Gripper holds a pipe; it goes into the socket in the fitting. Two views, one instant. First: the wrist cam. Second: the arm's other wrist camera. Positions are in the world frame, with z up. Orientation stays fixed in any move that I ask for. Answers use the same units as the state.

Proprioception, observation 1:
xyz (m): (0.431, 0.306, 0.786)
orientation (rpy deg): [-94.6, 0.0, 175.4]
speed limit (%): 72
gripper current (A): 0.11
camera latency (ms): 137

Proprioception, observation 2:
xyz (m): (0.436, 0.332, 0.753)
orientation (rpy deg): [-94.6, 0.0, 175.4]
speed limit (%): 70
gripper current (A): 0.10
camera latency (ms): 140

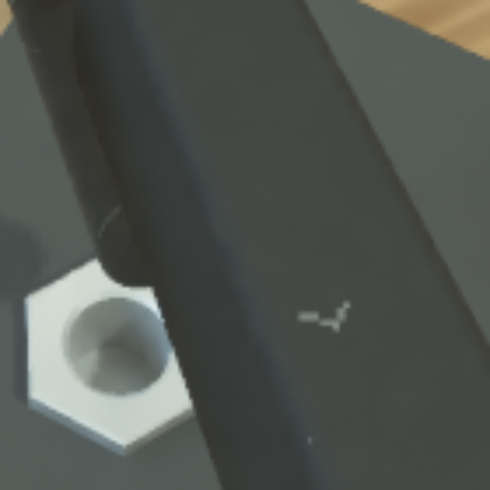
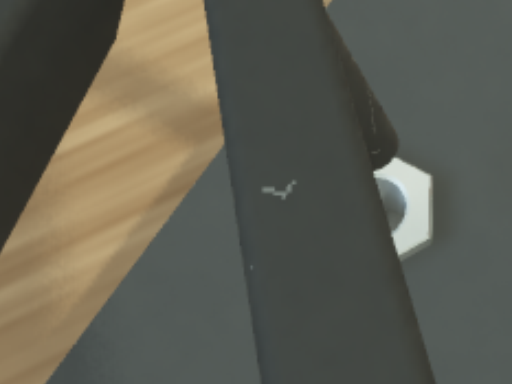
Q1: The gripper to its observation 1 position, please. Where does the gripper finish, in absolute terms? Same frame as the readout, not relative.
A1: (0.431, 0.306, 0.786)
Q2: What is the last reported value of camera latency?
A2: 140 ms
